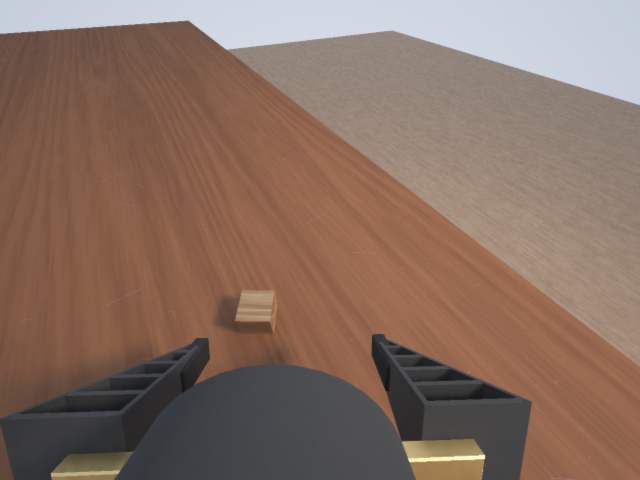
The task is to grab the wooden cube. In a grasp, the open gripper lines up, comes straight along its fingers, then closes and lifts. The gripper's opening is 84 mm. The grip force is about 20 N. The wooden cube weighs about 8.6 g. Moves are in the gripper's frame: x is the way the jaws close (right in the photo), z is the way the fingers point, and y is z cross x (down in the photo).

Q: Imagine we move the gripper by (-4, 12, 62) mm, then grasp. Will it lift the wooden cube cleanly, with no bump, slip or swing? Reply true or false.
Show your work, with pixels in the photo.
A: Open fingertips: (236, 315) and (346, 313)
Their height above the table: 10 mm
Way in: clear.
The fingers overlap it by 17 mm from their tips.
Width at the pads: 24 mm
Once gripped, the pads press on it head-on.
Weight: about 8.6 g
Center of mass: (258, 312)
The pads can hold that.
Answer: true

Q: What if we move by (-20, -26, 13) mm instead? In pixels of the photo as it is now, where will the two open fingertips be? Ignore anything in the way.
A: (178, 291) and (331, 289)

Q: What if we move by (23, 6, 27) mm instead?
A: (263, 330) and (396, 328)

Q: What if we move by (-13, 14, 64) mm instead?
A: (227, 316) and (335, 314)

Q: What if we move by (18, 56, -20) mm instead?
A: (240, 479) and (414, 472)

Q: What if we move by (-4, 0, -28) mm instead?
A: (173, 389) and (378, 383)

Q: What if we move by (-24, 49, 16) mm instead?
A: (185, 407) and (324, 403)

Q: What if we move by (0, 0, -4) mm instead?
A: (206, 353) and (373, 349)
